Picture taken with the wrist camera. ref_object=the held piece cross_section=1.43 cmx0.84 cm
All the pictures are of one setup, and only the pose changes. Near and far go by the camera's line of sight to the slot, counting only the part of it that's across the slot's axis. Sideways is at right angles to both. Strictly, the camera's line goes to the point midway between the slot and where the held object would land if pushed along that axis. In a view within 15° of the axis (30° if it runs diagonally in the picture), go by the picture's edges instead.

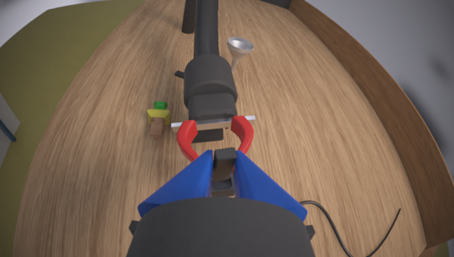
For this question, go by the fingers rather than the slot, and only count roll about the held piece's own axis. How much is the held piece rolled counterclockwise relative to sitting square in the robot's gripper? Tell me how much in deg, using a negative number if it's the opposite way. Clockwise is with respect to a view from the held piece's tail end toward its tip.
+14

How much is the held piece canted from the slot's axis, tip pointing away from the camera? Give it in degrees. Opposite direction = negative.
+2

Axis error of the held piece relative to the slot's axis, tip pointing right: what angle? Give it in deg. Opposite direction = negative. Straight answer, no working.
-5

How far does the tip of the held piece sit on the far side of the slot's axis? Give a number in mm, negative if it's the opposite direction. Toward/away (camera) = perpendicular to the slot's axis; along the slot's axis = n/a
-1.8

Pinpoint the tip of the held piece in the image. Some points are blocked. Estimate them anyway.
(220, 176)

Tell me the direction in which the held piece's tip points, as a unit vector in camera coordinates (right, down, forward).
[-0.11, 0.58, 0.81]

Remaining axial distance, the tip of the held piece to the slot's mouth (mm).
Unclear from this far: roughly 8 to 27 mm. A closer look would help.

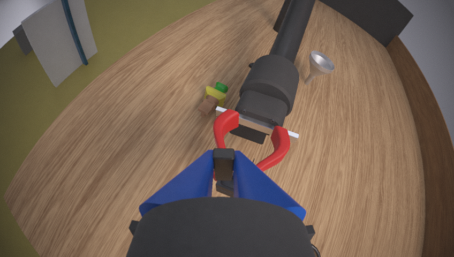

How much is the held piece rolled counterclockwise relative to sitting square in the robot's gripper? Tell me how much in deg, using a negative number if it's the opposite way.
0

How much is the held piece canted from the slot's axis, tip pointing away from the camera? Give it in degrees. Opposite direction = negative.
0

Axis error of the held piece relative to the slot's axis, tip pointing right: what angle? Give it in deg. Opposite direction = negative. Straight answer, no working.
0

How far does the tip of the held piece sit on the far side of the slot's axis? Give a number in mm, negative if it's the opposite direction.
-1.2

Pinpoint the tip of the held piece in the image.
(223, 176)

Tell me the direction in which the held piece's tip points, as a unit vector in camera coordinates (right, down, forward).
[-0.02, 0.58, 0.82]

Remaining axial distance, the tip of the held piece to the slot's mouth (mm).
Unclear from this far: roughly 3 to 21 mm. A closer look would help.

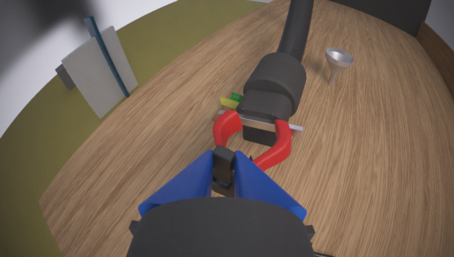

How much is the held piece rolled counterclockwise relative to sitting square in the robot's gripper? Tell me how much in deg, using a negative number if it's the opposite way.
-28

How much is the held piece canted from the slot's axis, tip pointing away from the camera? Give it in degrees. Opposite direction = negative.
+13

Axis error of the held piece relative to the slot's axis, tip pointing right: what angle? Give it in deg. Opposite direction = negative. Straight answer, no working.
-11

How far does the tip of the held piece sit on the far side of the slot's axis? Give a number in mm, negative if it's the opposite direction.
-2.8

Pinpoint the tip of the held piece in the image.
(223, 177)

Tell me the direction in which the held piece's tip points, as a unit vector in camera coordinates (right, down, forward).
[-0.03, 0.60, 0.80]

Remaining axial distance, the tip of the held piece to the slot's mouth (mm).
4.3 mm

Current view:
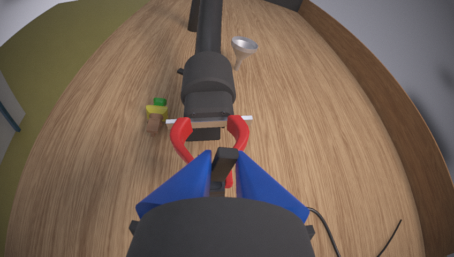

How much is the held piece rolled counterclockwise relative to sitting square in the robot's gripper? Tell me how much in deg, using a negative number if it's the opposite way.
+4

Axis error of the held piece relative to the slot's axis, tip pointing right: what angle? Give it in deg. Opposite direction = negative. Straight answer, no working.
-12

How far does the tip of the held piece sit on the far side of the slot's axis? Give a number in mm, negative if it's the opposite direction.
-0.7

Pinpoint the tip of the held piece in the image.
(216, 177)

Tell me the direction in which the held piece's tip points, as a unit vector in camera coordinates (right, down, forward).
[-0.24, 0.60, 0.76]

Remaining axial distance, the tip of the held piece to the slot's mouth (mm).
Unclear from this far: roughly 3 to 21 mm. A closer look would help.

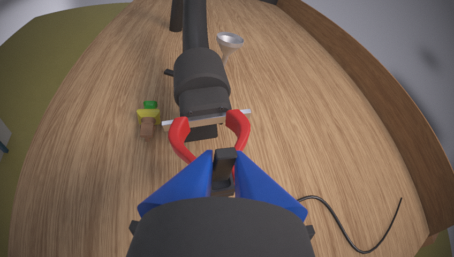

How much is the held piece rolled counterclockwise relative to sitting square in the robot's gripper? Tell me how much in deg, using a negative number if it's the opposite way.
+13

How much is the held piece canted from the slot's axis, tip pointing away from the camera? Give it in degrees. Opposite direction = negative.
0

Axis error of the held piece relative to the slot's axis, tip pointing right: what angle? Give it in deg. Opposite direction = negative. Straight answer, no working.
-6

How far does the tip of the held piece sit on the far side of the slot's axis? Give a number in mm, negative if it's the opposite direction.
+2.3

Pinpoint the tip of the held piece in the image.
(219, 176)

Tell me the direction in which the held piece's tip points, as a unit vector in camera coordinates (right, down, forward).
[-0.14, 0.59, 0.80]

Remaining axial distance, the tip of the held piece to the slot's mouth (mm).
Unclear from this far: roughly 0 to 12 mm. A closer look would help.

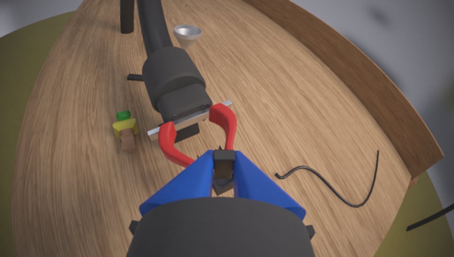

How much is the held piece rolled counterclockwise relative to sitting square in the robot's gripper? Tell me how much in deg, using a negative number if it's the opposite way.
+1

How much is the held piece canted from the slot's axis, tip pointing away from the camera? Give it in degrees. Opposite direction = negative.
+1

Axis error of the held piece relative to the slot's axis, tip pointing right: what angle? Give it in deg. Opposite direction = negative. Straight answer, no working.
+2

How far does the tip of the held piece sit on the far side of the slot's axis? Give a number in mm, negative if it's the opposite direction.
-1.1

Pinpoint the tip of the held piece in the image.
(223, 174)

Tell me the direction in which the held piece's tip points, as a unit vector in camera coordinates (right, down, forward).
[-0.03, 0.53, 0.85]

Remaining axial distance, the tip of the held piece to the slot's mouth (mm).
Unclear from this far: roughly 0 to 16 mm. A closer look would help.

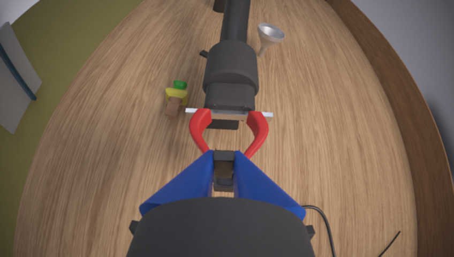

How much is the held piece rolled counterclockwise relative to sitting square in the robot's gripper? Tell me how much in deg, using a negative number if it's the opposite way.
0

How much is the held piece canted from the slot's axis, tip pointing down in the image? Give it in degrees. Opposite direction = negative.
0

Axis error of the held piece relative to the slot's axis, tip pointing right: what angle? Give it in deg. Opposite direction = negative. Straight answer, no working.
0

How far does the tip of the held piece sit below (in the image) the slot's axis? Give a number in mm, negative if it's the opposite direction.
-0.1

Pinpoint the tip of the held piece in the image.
(223, 173)

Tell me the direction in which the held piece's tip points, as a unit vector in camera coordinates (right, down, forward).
[-0.02, 0.50, 0.86]

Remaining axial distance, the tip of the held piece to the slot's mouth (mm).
Unclear when looking along the axis: roughly 4 to 23 mm. A side view would settle it.

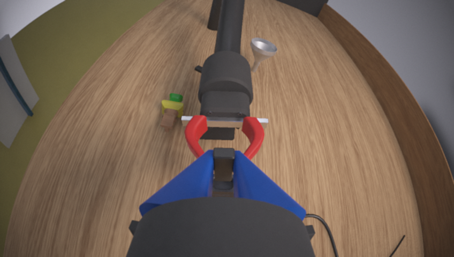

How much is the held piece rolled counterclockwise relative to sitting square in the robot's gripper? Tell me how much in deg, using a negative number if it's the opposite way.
0

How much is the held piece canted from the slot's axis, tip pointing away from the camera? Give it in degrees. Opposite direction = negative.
0

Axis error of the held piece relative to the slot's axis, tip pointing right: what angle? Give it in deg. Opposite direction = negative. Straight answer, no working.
0

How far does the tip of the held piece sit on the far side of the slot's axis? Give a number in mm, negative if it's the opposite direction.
0.0

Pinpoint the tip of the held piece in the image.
(223, 177)

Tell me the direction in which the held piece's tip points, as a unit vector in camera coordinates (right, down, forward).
[-0.03, 0.60, 0.80]

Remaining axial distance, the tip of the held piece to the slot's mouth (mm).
Unclear from this far: roughly 3 to 21 mm. A closer look would help.
